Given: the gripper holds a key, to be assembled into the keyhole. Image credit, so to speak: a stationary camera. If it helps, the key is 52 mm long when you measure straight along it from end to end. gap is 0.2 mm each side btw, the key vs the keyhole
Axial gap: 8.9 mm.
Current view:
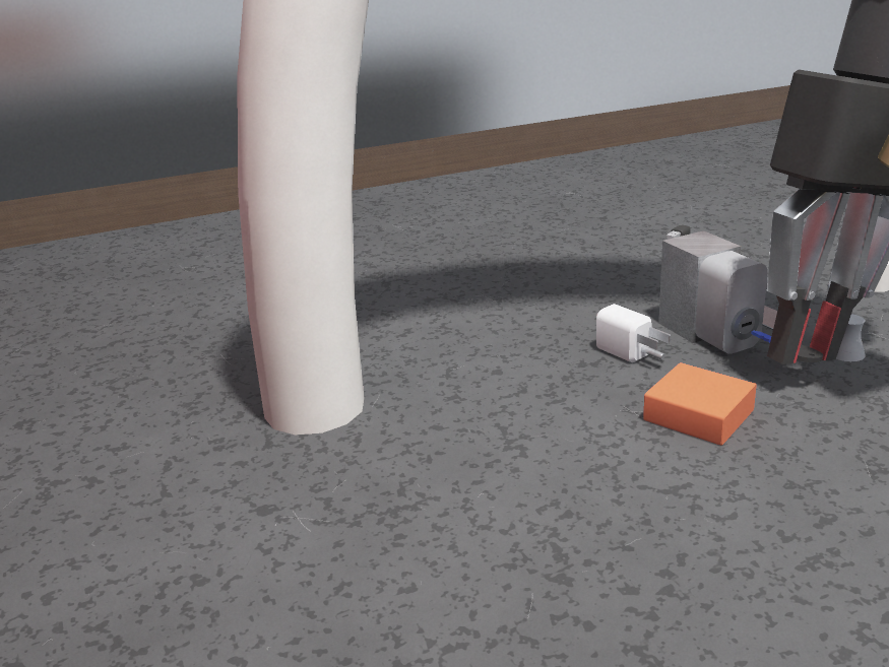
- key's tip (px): (752, 332)
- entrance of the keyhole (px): (746, 324)
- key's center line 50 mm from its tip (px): (815, 358)
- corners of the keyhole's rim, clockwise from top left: (741, 324), (752, 321), (751, 324), (741, 327)
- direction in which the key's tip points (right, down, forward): [-0.57, -0.33, 0.75]
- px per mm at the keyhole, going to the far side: 1.0
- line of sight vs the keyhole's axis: 50.0 deg
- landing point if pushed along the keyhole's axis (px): (743, 327)
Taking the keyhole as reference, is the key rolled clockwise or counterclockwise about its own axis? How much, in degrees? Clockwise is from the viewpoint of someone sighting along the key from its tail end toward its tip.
Hard to tell from this view: probably between 21.0 deg clockwise and 8.0 deg counterclockwise. A closer look or another angle would help.
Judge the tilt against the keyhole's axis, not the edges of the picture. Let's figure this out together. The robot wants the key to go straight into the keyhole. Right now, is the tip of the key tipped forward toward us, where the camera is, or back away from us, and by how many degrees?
Forward toward us, 5.4 degrees.
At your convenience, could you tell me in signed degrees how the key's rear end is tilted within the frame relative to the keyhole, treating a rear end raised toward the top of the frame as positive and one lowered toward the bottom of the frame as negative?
+3.9°
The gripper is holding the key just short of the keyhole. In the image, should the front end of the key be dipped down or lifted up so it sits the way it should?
up
